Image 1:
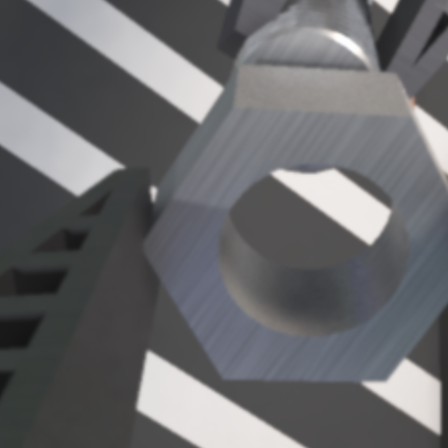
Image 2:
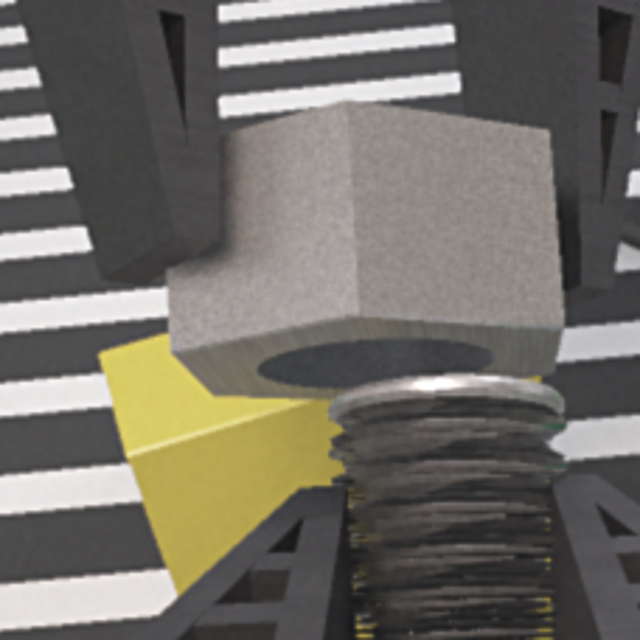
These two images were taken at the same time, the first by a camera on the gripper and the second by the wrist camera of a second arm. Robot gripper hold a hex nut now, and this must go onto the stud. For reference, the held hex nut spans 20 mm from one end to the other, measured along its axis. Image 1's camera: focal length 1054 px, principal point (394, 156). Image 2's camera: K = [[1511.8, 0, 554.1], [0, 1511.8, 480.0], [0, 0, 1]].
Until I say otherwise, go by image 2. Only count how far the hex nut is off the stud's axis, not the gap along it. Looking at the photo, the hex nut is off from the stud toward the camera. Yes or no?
No
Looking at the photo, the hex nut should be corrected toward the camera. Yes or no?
Yes
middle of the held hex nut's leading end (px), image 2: (376, 365)
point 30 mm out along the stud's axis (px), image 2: (438, 109)
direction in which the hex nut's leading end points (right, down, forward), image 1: [-0.10, -0.34, 0.93]
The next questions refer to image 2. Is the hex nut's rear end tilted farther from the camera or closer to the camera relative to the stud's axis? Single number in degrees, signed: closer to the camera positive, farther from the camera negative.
1
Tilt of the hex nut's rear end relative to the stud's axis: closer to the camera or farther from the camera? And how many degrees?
1° closer
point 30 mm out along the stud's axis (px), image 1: (299, 176)
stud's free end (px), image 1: (305, 103)
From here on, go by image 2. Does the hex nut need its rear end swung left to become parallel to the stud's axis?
no
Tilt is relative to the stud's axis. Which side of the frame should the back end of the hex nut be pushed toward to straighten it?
Right
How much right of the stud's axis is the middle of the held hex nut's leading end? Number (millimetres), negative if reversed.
-7
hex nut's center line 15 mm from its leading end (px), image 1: (313, 235)
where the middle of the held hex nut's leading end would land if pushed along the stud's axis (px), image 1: (310, 178)
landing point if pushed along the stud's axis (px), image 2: (378, 421)
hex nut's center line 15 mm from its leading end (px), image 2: (368, 226)
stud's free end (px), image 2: (447, 399)
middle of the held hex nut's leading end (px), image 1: (310, 193)
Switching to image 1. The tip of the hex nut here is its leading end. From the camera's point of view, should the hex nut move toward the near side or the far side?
Toward the near side.
